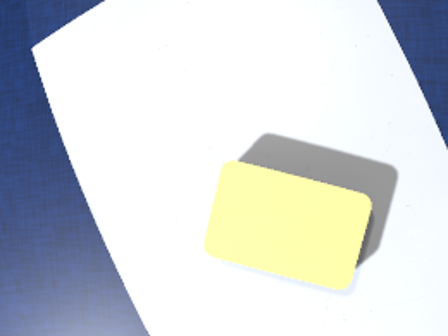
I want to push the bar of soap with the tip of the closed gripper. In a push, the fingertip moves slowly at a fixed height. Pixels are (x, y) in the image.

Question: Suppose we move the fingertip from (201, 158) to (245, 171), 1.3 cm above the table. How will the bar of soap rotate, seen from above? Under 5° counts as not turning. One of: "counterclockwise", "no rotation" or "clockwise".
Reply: clockwise

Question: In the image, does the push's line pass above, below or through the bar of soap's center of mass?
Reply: Above it

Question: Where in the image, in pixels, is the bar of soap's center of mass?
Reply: (287, 223)

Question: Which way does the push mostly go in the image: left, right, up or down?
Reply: right
